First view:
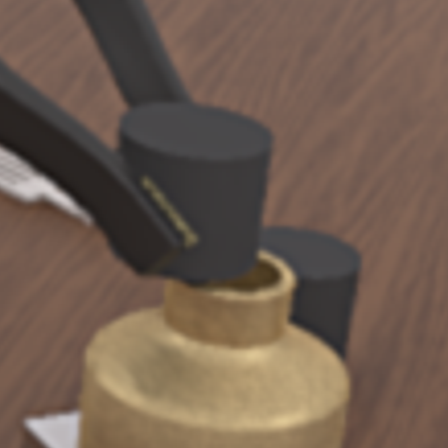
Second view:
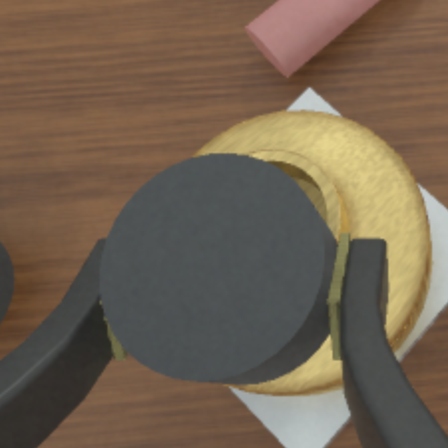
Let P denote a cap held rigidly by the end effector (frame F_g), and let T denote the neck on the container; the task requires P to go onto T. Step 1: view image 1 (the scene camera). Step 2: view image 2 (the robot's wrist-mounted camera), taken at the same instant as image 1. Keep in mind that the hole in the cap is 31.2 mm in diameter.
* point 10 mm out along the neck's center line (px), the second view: [255, 208]
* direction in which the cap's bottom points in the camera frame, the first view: [-0.11, 0.80, 0.60]
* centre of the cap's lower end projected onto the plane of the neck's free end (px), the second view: [254, 285]
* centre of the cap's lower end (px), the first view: [182, 251]
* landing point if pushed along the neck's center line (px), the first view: [181, 255]
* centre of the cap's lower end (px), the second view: [252, 285]
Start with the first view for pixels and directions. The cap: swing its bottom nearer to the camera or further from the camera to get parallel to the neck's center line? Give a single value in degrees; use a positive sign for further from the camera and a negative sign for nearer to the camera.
0
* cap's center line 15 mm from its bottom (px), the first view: [189, 190]
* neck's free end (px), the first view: [231, 269]
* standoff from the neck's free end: 1.0 mm
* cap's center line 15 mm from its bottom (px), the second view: [234, 273]
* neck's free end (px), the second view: [266, 219]
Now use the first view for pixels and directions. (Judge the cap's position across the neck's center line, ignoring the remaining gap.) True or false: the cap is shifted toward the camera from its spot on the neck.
False
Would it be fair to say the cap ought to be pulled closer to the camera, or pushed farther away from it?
pulled
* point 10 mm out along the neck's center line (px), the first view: [236, 229]
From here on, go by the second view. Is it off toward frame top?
No
